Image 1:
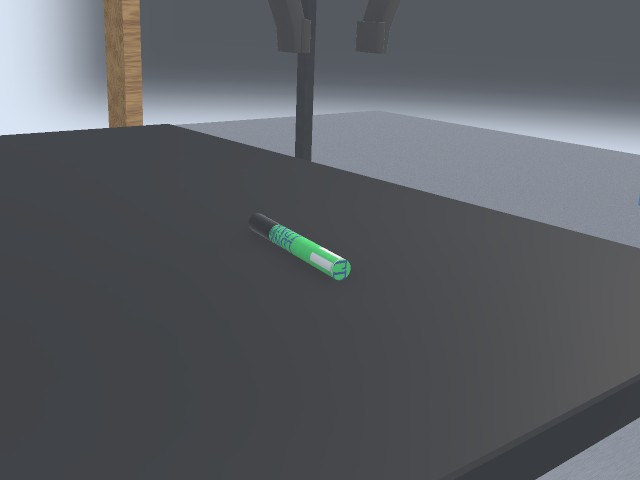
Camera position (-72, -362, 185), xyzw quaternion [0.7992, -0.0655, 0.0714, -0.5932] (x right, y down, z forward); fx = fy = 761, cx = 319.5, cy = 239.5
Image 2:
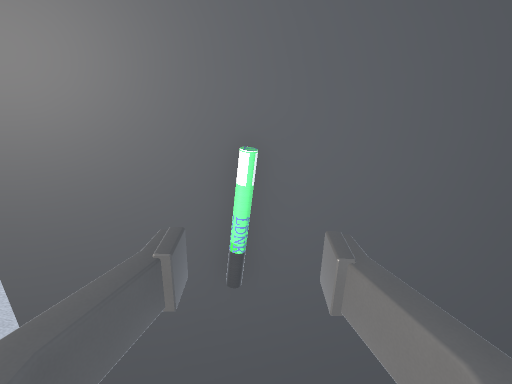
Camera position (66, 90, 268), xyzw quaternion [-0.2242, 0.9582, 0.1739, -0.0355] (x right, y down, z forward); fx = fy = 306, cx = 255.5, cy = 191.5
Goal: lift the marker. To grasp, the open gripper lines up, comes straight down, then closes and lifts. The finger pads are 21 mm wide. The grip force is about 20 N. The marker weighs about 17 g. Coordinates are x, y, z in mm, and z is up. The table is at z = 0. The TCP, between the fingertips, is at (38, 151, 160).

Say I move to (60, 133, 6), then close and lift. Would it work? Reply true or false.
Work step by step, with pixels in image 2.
Open fingertips: (210, 129) and (274, 130)
Their height above the table: 6 mm
Way in: clear.
Between the pads: nothing. They close 4 mm to the side of it.
Answer: false

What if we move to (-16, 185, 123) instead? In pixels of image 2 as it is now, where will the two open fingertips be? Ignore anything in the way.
(265, 299) and (360, 301)

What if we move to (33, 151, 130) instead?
(208, 223) and (318, 226)
